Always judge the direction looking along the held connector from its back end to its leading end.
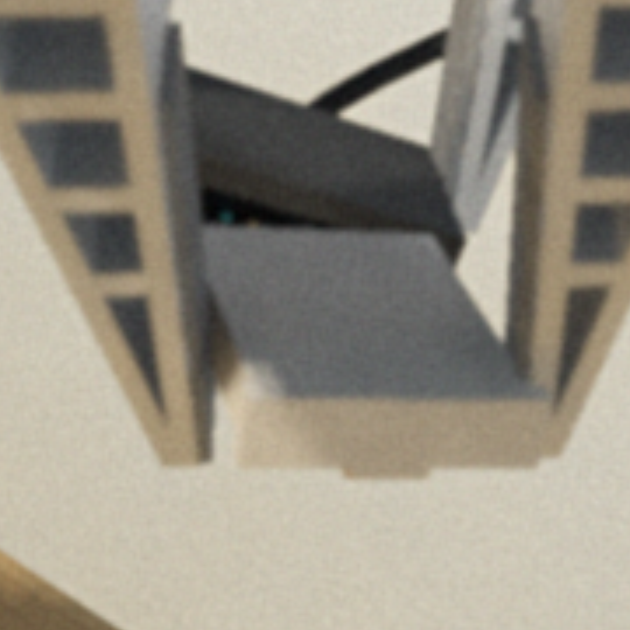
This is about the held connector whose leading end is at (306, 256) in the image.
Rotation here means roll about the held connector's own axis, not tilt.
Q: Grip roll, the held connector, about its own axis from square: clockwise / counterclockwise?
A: Clockwise

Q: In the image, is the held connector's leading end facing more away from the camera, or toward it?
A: Away
